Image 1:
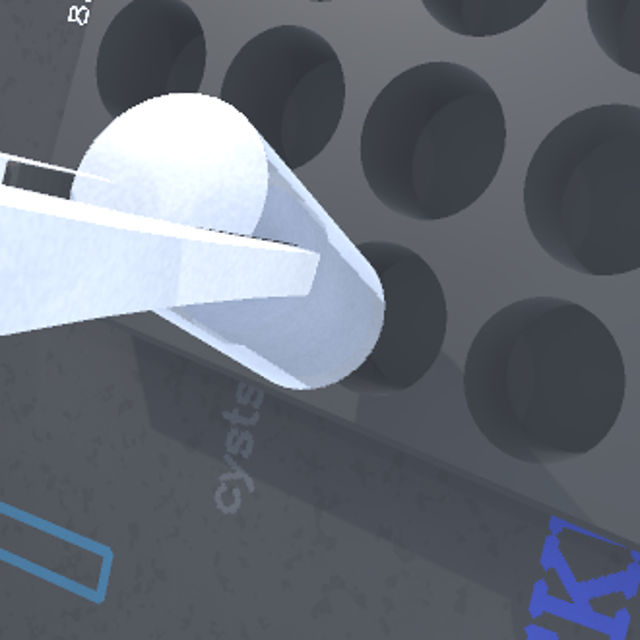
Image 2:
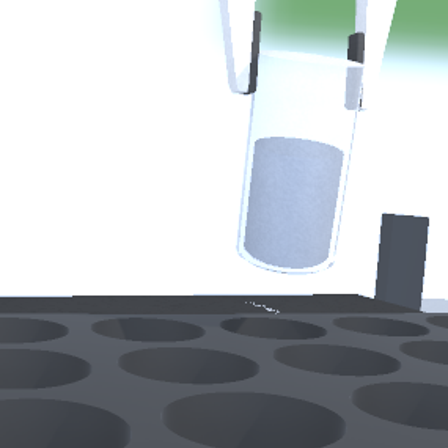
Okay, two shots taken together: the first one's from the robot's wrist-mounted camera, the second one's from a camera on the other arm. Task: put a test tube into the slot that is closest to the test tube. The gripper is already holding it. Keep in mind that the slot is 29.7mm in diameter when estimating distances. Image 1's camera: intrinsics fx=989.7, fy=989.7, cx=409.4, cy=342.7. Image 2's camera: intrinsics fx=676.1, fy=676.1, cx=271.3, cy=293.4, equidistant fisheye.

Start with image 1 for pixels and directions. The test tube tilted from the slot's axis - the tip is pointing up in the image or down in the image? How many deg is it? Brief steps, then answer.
Tip at [311, 314]
50 mm back along its center line: [178, 202]
If it were straight, that would be at [113, 298]
The difference has a component of 100.5 px up in the image
At about 7.84 px/mm, that's 100.5 / 7.84 = 12.8 mm
Its rear end leans asin(12.8 / 50) = 15° that way, so its tip points down in the image
Answer: 15° down
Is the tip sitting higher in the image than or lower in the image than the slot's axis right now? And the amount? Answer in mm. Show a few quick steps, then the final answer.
Tip at [311, 314], slot at [375, 318]
Gap along the axis ≈ 19.6 mm
Pushed straight in, it lands at [363, 319]
Its miss has a component of 1.8 px down in the image
Scale that way ≈ 5.22 px/mm
Offset = 1.8 / 5.22 = 0.3 mm
Answer: 0.3 mm lower
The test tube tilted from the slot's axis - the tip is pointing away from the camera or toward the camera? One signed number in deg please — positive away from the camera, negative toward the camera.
+9
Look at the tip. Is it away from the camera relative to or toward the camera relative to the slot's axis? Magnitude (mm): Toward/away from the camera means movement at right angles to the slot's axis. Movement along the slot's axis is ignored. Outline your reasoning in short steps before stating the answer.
Image 1: tip at [311, 314], slot at [375, 318]
Image 2: tip at [285, 255], slot at [273, 327]
Let g be the gap along the axis, d the offset away from image 1's camera, and s the offset downward in image 1
s ≈ 0.4 mm
In image 1 it looks 11.1 mm out along the axis: 0.45 g + 0.89 d = 11.1
In image 2 it looks 19.6 mm out along the axis: 0.98 g + 0.12 d + 0.15 s = 19.6
Solving: g = 19.6 mm, d = 2.5 mm
Answer: 2.5 mm away
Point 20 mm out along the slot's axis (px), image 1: [323, 313]
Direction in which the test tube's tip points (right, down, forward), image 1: [0.24, 0.26, 0.93]
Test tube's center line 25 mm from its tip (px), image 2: [296, 166]
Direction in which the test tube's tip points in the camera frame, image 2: [-0.11, 0.90, 0.42]
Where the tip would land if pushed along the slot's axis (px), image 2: [279, 326]
